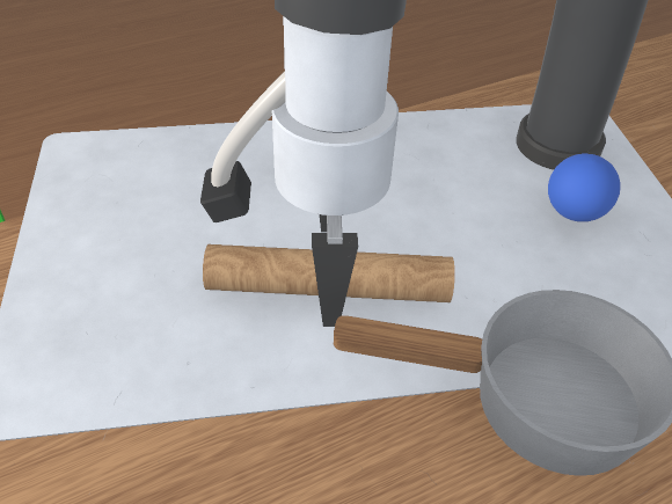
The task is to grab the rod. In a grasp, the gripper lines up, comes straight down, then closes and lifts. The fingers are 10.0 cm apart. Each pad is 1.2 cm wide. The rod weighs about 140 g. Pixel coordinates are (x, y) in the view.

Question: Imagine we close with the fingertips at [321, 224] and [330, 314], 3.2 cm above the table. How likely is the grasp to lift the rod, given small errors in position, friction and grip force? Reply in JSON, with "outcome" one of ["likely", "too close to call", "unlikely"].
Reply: {"outcome": "unlikely"}
